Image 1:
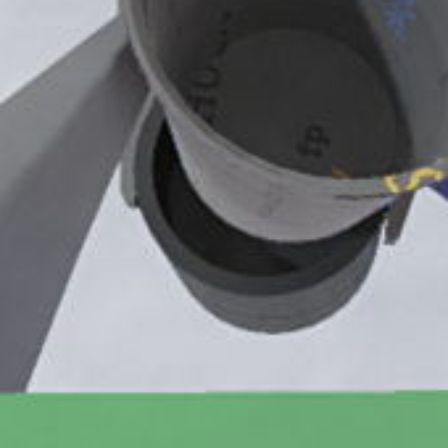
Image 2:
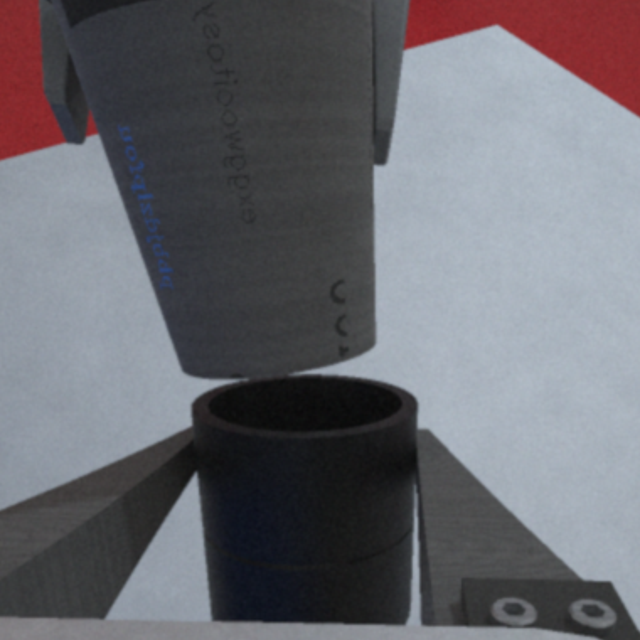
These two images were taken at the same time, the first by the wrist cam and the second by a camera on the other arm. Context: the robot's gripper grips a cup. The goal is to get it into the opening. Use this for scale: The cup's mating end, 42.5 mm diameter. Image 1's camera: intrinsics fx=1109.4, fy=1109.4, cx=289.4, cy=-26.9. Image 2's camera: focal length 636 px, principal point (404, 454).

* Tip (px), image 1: (290, 128)
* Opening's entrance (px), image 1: (263, 162)
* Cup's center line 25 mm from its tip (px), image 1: (305, 85)
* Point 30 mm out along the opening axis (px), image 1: (256, 116)
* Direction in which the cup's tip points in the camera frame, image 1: [-0.10, 0.42, 0.90]
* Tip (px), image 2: (280, 352)
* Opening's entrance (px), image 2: (307, 400)
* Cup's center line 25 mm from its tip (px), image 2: (259, 233)
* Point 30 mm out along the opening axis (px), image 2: (303, 267)
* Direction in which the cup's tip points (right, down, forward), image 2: [0.10, 0.92, 0.37]
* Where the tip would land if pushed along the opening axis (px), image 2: (283, 405)
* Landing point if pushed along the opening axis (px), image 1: (291, 146)
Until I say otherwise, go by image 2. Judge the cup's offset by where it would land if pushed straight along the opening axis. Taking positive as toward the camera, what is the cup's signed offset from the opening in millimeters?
+3.0 mm
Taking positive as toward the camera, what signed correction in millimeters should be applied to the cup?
-3.0 mm
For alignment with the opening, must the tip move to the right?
Yes
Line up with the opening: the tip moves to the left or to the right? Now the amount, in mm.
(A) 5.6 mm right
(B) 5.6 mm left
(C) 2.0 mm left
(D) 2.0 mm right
A
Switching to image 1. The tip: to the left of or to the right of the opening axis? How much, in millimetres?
Right, 5.8 mm
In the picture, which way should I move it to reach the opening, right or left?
left
